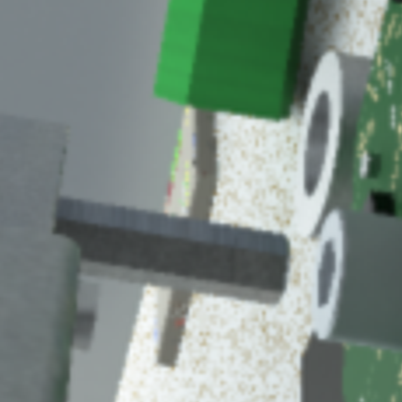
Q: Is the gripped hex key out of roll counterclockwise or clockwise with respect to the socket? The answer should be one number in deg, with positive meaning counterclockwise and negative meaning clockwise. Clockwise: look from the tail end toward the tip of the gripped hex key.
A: 15
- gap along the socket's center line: 5.3 mm
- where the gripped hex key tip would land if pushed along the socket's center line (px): [333, 278]
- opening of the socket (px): [326, 272]
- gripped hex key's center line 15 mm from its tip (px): [143, 247]
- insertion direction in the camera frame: [0.98, 0.17, 0.04]
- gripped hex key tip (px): [284, 270]
